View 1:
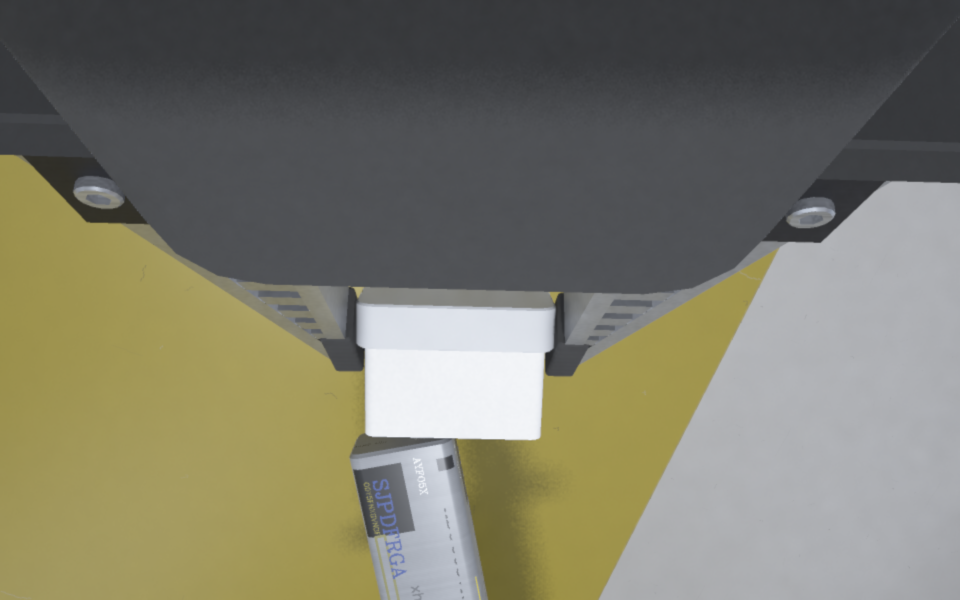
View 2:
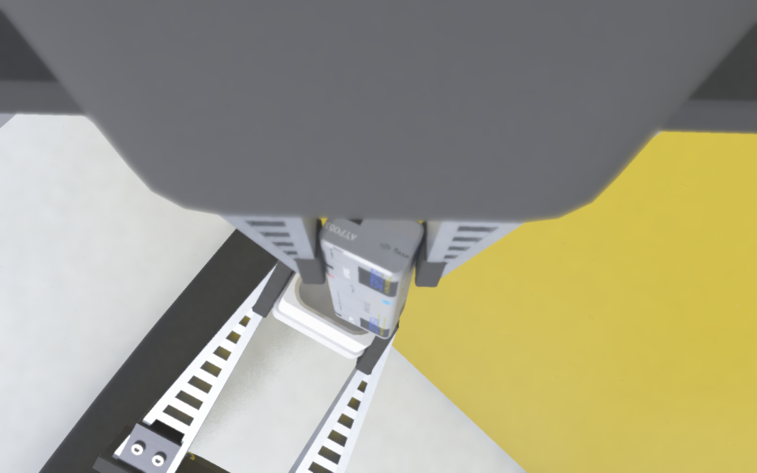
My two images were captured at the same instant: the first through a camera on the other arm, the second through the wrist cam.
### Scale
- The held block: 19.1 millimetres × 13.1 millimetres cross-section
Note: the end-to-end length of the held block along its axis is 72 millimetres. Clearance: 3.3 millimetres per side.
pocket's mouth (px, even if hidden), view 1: (453, 412)
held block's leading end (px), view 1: (402, 436)
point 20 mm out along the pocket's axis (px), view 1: (451, 508)
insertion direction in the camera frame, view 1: [0.03, -0.97, -0.23]
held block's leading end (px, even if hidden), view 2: (369, 308)
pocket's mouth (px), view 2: (343, 289)
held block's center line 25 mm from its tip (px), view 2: (370, 288)
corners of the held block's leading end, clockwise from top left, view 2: (352, 279), (404, 304), (387, 339), (334, 313)
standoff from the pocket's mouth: 4.1 mm
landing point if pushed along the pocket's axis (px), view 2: (366, 311)
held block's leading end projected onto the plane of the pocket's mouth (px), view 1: (402, 415)
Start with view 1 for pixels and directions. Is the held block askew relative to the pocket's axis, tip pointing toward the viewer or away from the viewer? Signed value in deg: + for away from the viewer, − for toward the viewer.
+3.8
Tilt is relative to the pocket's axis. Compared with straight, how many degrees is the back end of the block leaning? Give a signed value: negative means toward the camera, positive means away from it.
-3.8°
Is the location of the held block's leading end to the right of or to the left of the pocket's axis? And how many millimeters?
9.6 mm left
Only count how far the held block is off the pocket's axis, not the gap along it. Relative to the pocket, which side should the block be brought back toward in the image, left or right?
Right
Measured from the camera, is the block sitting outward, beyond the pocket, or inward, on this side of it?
Inward
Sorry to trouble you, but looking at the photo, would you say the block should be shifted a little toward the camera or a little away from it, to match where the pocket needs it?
away
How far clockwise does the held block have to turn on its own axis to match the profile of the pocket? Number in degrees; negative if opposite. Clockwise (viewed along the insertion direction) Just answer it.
+0.6
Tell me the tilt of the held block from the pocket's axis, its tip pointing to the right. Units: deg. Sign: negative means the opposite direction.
-11.9
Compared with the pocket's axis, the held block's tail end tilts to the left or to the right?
right
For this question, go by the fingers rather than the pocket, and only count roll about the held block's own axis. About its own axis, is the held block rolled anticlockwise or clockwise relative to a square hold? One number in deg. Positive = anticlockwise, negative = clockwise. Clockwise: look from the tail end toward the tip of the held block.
-25.1
